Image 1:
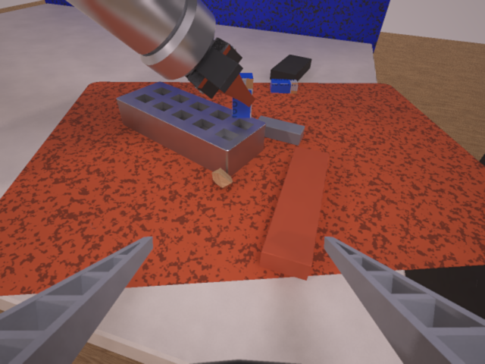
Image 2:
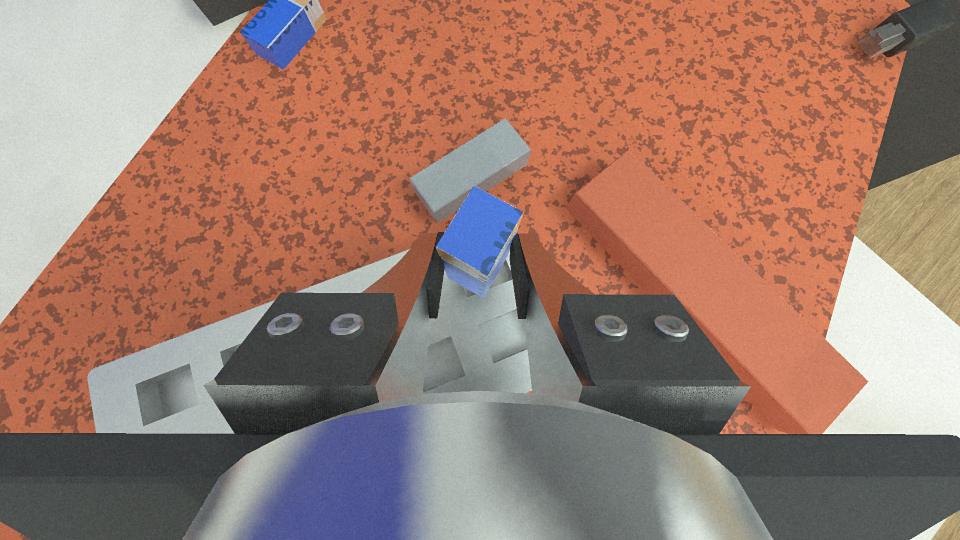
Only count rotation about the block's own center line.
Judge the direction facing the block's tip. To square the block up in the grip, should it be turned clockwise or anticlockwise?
Clockwise
